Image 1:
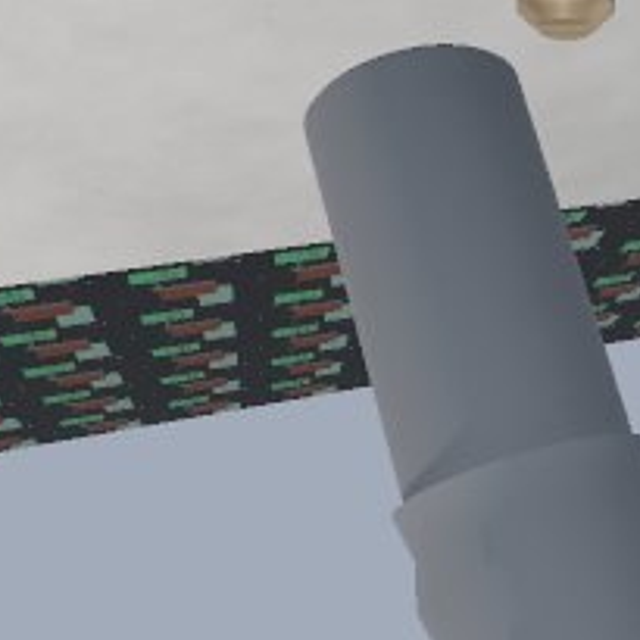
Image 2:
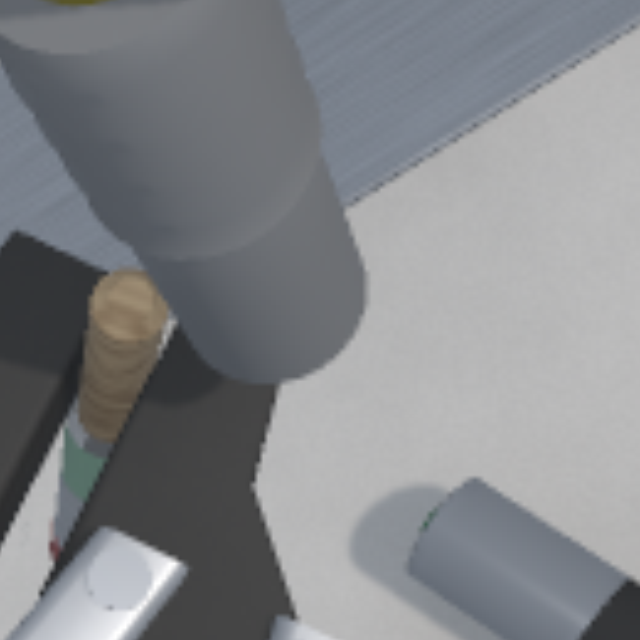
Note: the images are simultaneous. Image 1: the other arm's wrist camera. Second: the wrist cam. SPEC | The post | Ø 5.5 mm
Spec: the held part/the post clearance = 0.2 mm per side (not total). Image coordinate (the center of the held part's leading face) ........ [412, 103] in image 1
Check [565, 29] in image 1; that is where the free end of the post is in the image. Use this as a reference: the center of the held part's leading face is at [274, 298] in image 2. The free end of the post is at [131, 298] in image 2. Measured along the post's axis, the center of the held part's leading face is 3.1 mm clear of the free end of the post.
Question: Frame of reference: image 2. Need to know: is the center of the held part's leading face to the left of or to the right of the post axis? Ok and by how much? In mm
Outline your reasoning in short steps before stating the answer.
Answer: Leading end at [274, 298], post at [131, 298]
Gap along the axis ≈ 3.1 mm
Pushed straight on, it lands at [268, 315]
Its miss has a component of 136.6 px to the right
Scale that way ≈ 14.51 px/mm
Offset = 136.6 / 14.51 = 9.4 mm
Answer: 9.4 mm right
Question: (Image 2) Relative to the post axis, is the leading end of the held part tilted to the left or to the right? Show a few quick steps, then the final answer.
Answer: Leading end at [274, 298]
30 mm back along its center line: [168, 85]
If it were straight, that would be at [353, 84]
The difference has a component of 177.7 px to the left
At about 18.9 px/mm, that's 177.7 / 18.9 = 9.4 mm
Its back end leans asin(9.4 / 30) = 18° that way, so its leading end points to the right
Answer: right
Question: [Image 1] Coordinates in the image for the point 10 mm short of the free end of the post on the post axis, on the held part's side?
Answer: [565, 205]
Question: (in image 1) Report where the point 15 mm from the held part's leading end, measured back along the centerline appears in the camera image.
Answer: [482, 343]
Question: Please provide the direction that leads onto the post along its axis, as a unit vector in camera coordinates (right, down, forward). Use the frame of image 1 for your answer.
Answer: [-0.01, -0.99, 0.15]
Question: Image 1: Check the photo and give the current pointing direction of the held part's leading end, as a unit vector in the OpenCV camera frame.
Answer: [-0.30, -0.92, 0.26]
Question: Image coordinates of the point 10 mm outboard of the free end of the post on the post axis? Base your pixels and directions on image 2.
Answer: [141, 239]
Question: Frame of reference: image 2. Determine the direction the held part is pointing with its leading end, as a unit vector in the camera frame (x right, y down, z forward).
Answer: [0.34, 0.26, 0.90]
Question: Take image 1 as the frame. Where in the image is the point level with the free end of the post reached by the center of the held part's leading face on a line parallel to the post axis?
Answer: [413, 52]
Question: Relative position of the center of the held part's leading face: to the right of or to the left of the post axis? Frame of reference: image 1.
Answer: left
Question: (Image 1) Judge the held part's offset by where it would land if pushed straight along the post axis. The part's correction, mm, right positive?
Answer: 8.5 mm
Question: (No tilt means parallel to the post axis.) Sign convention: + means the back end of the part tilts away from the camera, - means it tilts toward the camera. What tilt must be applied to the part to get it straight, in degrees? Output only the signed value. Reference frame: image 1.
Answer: +9
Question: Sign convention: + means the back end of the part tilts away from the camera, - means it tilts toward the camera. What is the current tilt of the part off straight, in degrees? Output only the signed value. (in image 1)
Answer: -9
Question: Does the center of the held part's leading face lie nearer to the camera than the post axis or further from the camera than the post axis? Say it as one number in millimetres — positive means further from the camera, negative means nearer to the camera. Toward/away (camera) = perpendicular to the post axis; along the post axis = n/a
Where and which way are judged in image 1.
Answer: 4.2
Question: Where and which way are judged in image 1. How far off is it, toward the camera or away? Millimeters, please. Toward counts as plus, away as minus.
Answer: -4.2 mm
